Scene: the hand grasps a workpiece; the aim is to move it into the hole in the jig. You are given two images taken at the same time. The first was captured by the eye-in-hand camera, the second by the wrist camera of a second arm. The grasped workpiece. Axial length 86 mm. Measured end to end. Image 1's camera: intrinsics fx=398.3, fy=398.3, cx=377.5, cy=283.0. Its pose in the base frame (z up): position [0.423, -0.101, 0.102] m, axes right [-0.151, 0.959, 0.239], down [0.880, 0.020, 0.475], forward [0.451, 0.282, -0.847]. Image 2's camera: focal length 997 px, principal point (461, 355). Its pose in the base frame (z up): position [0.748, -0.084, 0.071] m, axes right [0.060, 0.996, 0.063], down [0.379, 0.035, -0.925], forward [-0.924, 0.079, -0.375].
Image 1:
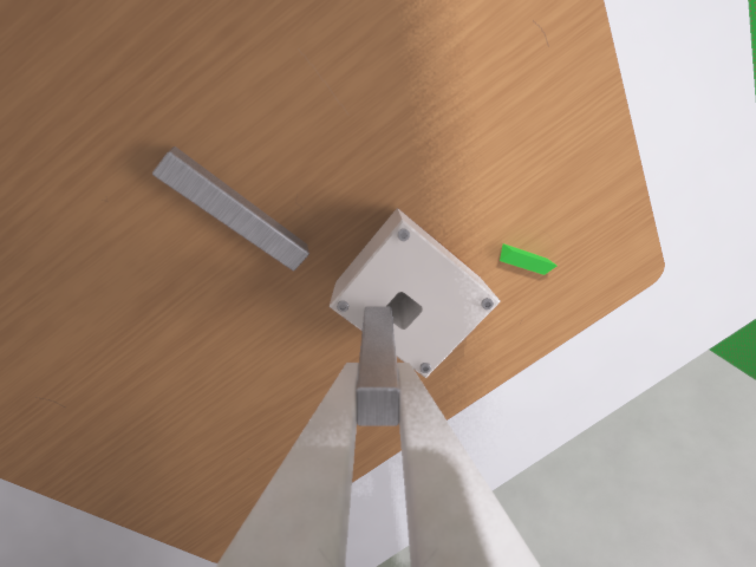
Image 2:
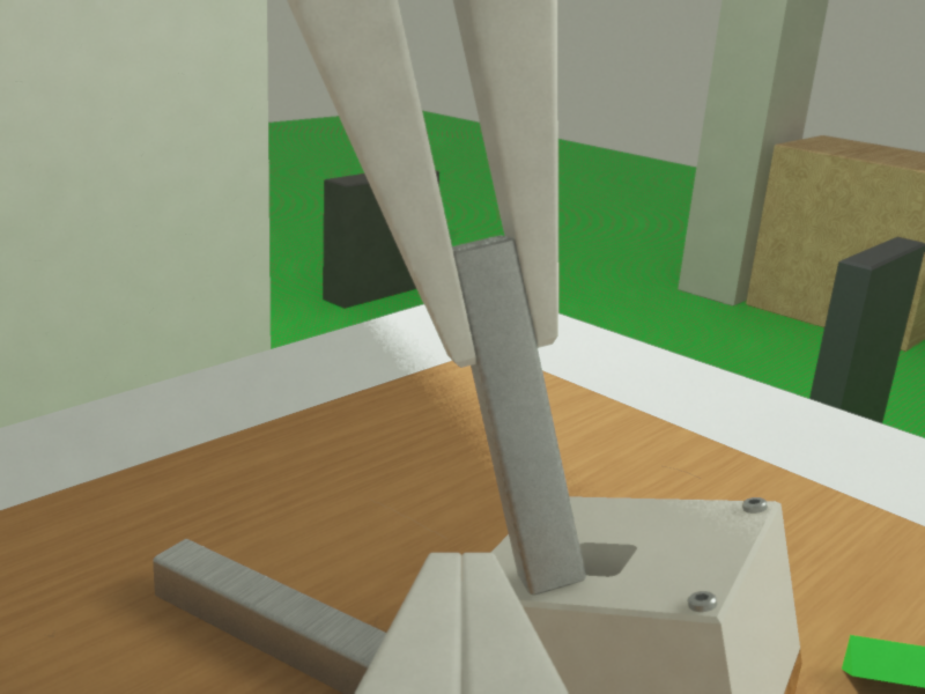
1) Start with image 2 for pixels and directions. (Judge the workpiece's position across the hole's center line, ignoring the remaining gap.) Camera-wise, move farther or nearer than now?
Farther

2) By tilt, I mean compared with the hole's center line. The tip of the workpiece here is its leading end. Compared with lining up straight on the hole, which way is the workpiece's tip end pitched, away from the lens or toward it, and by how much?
Toward the lens, 2°
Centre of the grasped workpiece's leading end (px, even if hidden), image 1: (377, 318)
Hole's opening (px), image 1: (402, 310)
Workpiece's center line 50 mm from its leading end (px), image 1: (377, 360)
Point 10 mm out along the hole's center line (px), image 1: (403, 318)
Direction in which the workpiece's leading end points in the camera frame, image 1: [0.00, -0.27, 0.96]
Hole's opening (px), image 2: (596, 558)
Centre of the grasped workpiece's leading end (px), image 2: (551, 577)
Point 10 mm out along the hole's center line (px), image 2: (590, 523)
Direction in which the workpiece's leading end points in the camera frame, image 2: [0.22, 0.96, 0.19]
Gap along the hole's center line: 1 mm
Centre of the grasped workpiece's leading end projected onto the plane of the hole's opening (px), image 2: (552, 579)
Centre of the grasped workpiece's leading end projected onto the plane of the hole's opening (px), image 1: (377, 318)
